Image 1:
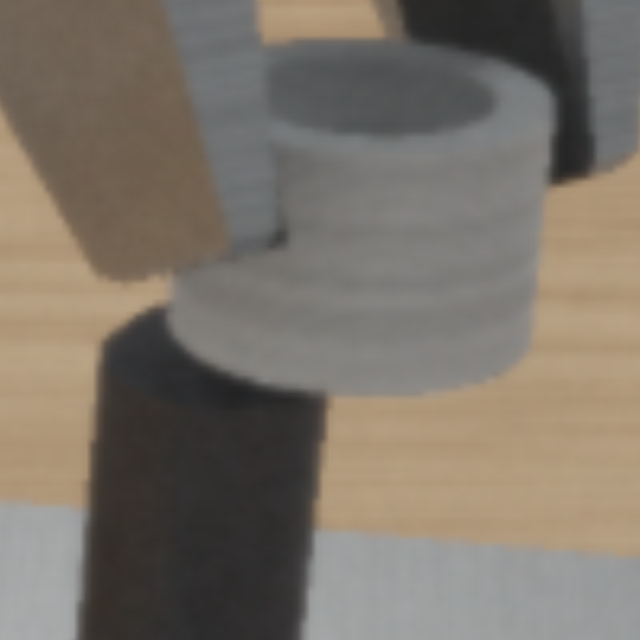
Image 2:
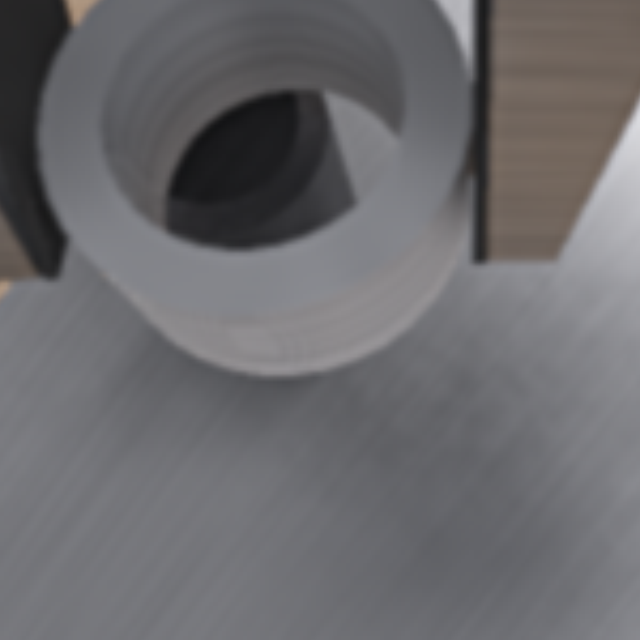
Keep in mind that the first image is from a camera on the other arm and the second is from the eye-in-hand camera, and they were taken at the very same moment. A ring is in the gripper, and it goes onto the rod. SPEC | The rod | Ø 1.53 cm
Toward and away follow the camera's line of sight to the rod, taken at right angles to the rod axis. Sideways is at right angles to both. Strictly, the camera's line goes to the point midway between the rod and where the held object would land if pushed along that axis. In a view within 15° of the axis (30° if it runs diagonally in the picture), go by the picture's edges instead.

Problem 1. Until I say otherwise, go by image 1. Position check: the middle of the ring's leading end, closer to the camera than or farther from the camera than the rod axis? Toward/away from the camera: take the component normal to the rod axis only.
Closer
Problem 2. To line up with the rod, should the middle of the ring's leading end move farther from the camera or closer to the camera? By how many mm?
Farther, 1.5 mm
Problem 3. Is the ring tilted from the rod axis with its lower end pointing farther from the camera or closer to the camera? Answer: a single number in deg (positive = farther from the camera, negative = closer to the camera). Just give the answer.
-2
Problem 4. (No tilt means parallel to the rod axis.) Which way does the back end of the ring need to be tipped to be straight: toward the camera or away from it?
The back end needs to be tipped toward the camera.
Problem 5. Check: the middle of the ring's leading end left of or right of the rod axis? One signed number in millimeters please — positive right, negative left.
8.4
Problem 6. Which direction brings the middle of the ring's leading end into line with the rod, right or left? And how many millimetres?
Left, 8.4 mm
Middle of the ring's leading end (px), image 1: (348,330)
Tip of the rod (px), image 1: (217,335)
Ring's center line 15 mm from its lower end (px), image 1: (365,112)
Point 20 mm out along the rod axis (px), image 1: (243,51)
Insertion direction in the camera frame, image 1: [0.00, 0.89, 0.45]
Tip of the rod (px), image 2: (212,122)
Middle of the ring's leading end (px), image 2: (288,202)
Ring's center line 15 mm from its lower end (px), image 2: (253,116)
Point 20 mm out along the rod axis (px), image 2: (144,4)
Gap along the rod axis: 1.8 mm
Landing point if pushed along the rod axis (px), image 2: (291,210)
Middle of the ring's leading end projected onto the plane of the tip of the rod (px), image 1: (345,356)
